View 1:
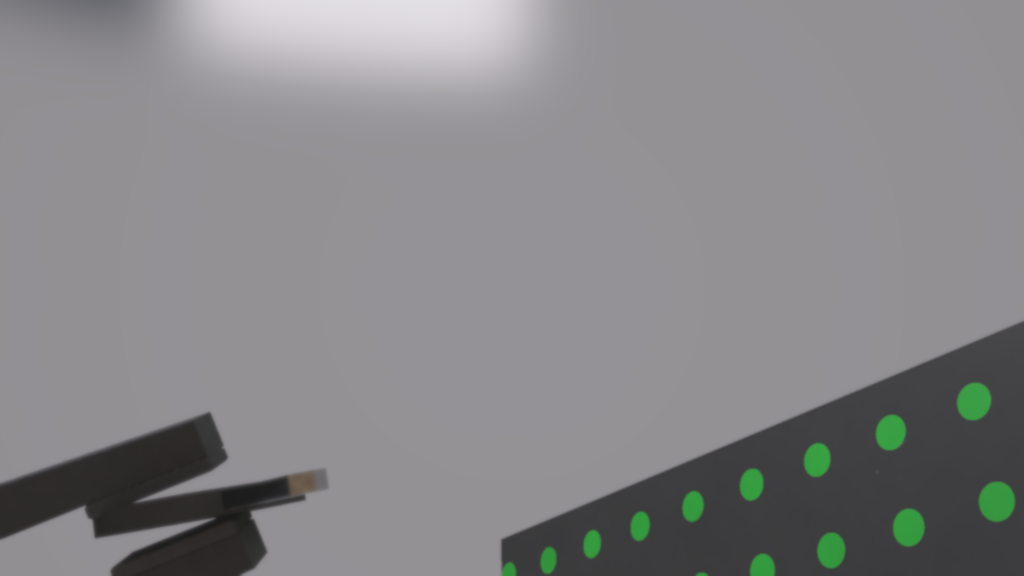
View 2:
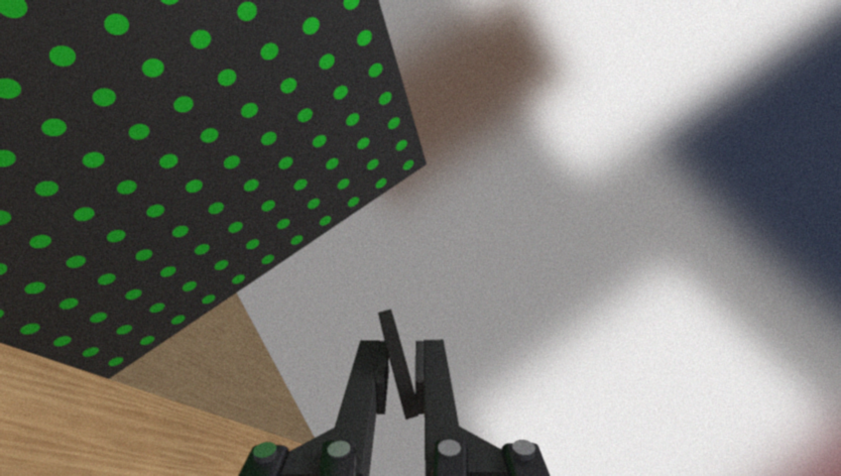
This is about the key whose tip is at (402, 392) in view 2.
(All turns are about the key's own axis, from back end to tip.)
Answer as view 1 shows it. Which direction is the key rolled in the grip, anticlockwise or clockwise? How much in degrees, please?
16° clockwise

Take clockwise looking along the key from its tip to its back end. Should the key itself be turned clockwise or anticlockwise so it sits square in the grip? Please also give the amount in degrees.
16° anticlockwise

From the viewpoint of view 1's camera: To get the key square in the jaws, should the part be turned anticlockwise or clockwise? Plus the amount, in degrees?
16° anticlockwise

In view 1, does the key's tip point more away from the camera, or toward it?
toward

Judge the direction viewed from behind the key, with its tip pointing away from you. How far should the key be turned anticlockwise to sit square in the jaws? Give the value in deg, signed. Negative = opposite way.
-16
